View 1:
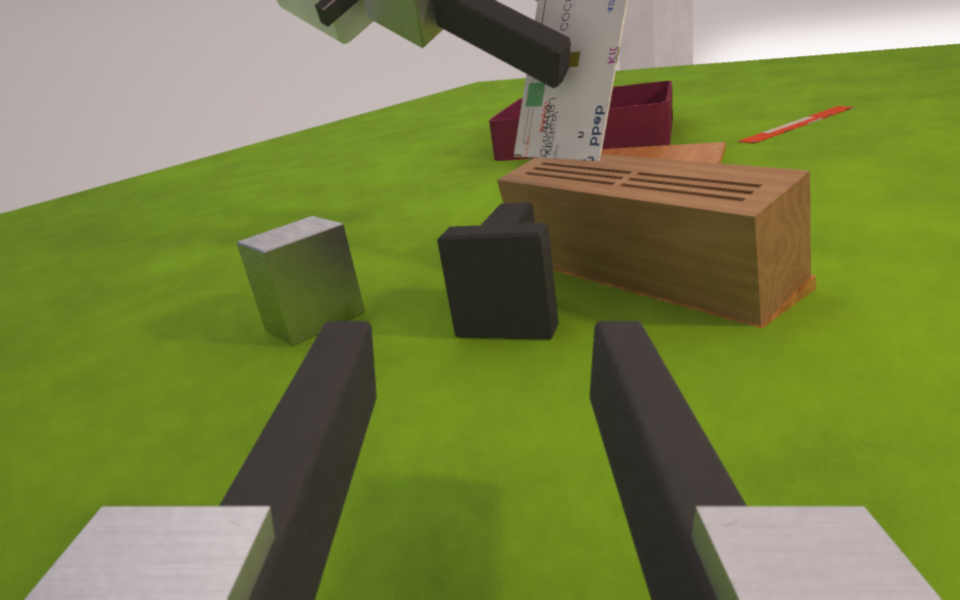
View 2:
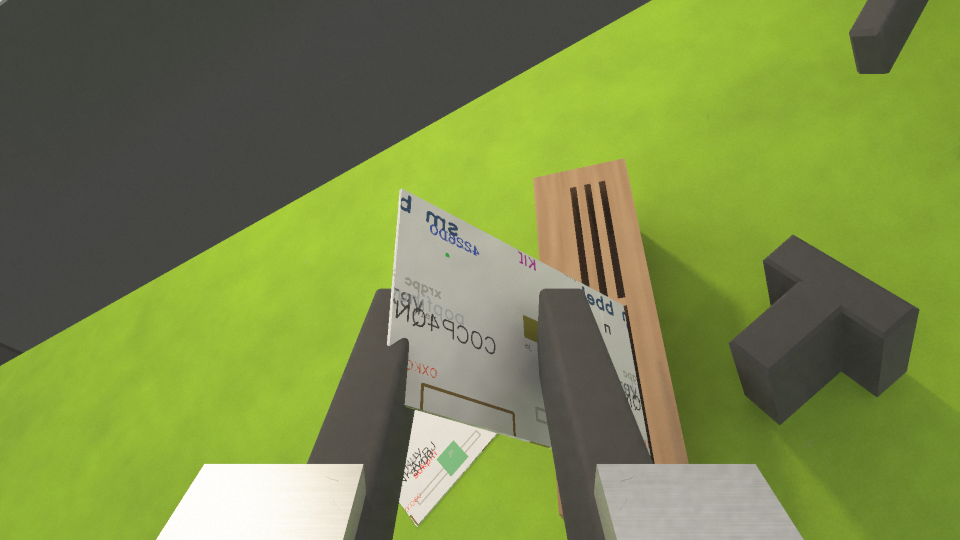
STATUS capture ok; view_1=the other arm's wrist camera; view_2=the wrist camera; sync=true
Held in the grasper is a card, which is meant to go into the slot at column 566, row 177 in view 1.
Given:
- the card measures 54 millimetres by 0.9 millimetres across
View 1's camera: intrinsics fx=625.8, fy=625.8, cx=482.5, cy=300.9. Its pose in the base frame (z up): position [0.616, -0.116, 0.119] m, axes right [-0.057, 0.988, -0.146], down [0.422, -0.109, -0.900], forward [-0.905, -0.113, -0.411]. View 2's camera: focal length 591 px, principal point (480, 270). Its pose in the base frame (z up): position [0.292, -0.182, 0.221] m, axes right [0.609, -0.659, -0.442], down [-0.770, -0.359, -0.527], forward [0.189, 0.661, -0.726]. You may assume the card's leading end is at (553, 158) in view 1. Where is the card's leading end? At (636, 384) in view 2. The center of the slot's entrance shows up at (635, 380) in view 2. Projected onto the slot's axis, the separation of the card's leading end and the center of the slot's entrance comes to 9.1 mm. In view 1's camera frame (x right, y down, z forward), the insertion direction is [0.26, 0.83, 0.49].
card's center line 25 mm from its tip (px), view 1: (562, 102)
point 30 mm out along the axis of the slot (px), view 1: (552, 113)
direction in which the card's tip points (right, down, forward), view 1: [-0.15, 0.98, 0.15]
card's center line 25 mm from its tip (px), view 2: (580, 360)
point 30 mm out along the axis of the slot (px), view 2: (625, 335)
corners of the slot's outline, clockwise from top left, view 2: (619, 306), (626, 305), (655, 470), (646, 471)
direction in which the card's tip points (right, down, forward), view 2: [0.76, 0.36, 0.54]
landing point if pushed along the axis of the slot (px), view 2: (639, 396)
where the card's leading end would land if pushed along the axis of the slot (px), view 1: (557, 177)
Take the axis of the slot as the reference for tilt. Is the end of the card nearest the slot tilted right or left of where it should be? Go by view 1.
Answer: left
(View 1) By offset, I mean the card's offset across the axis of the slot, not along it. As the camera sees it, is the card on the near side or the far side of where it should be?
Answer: the far side
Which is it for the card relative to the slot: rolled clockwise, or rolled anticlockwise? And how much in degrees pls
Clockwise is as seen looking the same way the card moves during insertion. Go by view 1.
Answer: 0°
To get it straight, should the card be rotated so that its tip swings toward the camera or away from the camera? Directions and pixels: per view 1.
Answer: Away from the camera
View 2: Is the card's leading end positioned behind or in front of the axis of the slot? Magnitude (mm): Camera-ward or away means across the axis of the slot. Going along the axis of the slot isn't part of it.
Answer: 5.2 mm in front
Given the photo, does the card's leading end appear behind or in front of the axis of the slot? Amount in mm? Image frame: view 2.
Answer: 5.2 mm in front
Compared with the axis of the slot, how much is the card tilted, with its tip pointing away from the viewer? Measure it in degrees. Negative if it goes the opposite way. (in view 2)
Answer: 0
